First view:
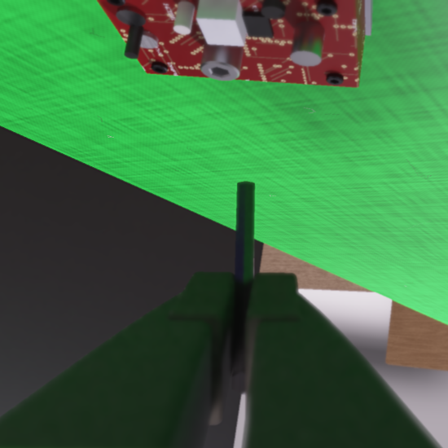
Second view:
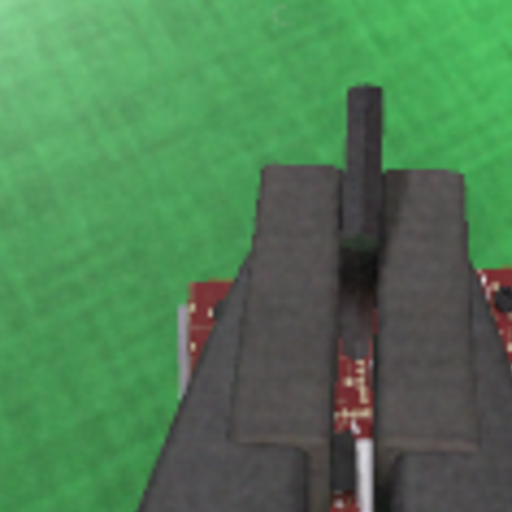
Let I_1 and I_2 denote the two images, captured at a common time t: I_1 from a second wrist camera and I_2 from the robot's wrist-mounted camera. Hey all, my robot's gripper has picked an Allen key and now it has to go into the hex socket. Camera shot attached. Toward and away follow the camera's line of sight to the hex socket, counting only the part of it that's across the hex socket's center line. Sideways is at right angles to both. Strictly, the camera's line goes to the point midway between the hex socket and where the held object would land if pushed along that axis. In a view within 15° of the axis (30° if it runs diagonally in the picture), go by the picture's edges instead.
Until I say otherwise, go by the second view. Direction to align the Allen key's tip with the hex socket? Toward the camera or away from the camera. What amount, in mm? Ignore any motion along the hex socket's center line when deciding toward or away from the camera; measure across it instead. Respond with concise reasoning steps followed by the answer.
The second view: tip at [356, 345], hex socket at [402, 364]
The first view: tip at [246, 183], hex socket at [219, 72]
Let g be the gap along the axis, d the offset away from the second view's camera, and s the offset to the right in the second view
s ≈ -6.6 mm
In the second view it looks -1.2 mm out along the axis: 0.33 g + 0.94 d + 0.05 s = -1.2
In the first view it looks 21.2 mm out along the axis: 0.91 g + 0.4 d - 0.12 s = 21.2
Solving: g = 27.0 mm, d = -10.4 mm
Answer: away, 10.4 mm

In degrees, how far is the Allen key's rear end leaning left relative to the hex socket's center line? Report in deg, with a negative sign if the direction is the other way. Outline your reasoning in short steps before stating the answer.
Tip at [356, 345]
30 mm back along its center line: [359, 260]
If it were straight, that would be at [396, 259]
The difference has a component of 31.8 px left
At about 9.61 px/mm, that's 31.8 / 9.61 = 3.3 mm
Its rear end leans asin(3.3 / 30) = 6° that way, so its tip points right
Answer: +6

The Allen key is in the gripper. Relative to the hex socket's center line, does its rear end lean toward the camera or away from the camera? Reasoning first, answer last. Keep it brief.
Tip at [356, 345]
30 mm back along its center line: [359, 260]
If it were straight, that would be at [396, 259]
The difference has a component of 18.3 px toward the camera
At about 8.94 px/mm, that's 18.3 / 8.94 = 2.0 mm
Its rear end leans asin(2.0 / 30) = 4° that way, so its tip points away from the camera
Answer: toward

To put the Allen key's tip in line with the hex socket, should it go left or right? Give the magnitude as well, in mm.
right, 6.6 mm

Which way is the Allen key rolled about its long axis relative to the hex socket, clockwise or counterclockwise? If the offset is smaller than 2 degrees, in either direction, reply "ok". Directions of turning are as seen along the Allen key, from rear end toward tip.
clockwise
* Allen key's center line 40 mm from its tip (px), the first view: [242, 380]
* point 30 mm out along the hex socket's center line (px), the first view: [197, 198]
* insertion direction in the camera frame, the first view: [0.14, -0.97, 0.22]
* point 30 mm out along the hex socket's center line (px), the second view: [443, 295]
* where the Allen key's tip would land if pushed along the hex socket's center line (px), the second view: [329, 403]
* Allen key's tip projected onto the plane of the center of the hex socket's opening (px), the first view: [264, 65]
